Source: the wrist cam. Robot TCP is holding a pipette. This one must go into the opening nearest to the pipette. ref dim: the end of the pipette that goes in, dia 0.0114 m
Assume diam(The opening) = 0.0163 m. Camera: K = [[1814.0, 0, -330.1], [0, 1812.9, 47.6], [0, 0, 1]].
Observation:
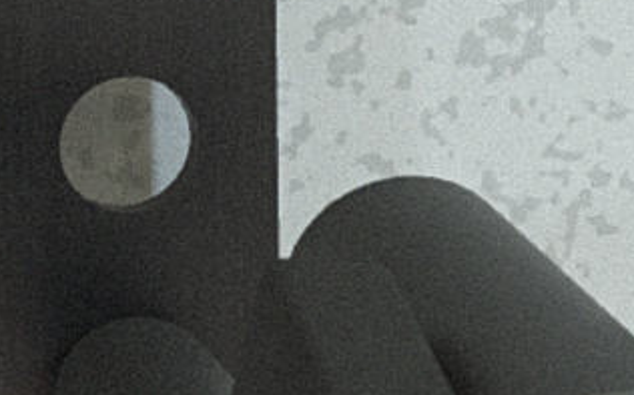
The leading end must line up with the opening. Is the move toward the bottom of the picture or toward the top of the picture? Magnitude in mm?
Down, 2.3 mm
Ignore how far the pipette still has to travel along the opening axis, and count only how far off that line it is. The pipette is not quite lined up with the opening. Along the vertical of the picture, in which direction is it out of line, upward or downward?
Upward
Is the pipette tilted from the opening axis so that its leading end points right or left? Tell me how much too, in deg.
0°
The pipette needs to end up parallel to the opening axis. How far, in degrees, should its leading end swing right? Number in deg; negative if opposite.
0
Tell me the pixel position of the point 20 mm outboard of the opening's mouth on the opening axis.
(173, 180)
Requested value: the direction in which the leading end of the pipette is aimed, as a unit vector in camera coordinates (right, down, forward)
[0.02, -0.29, 0.96]
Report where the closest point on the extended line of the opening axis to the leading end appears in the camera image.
(239, 233)
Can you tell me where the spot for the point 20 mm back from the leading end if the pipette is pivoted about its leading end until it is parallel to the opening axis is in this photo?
(419, 264)
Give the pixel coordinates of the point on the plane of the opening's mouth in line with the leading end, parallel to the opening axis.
(205, 126)
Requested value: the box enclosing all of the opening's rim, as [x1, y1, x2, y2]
[60, 77, 197, 212]
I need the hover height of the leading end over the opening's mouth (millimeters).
44.0 mm
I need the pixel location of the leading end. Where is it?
(335, 210)
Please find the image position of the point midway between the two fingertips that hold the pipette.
(491, 370)
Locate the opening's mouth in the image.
(129, 145)
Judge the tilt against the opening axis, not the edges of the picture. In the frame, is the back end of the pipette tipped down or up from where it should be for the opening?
down
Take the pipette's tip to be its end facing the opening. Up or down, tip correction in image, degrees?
Down 9°
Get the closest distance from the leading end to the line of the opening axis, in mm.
9.2 mm
